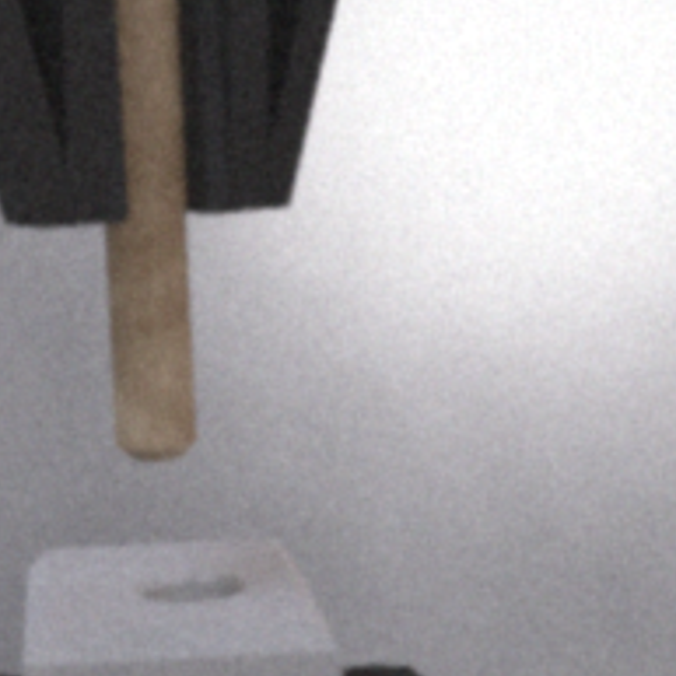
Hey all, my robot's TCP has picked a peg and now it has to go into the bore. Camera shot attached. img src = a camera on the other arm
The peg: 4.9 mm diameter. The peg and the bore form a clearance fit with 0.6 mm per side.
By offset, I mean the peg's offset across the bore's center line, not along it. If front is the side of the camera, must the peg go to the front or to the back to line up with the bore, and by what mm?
To the back, 3.0 mm.
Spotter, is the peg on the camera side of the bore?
Yes
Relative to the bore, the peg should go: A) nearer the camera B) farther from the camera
B
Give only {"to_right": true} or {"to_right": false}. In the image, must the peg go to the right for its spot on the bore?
{"to_right": true}
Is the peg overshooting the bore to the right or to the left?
left
